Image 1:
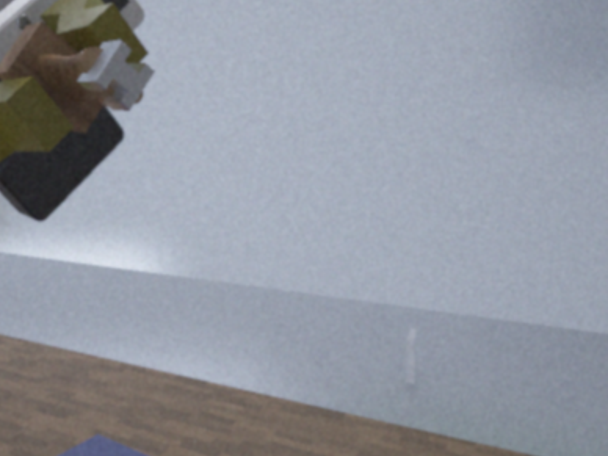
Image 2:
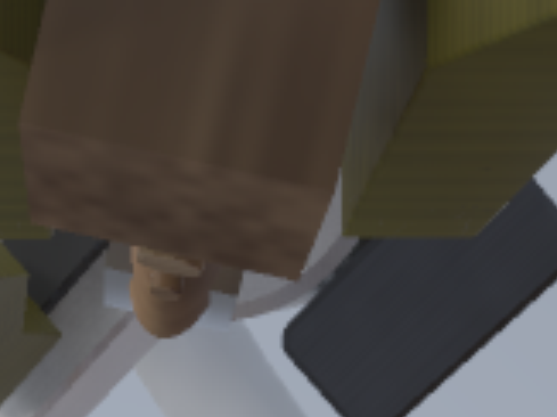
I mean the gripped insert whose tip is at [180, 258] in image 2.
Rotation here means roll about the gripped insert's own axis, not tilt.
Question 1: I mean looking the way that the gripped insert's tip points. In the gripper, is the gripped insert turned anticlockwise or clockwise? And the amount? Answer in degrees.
13 degrees clockwise
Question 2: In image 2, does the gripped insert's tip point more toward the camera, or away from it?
away
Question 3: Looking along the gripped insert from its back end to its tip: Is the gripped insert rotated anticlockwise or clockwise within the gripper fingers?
clockwise
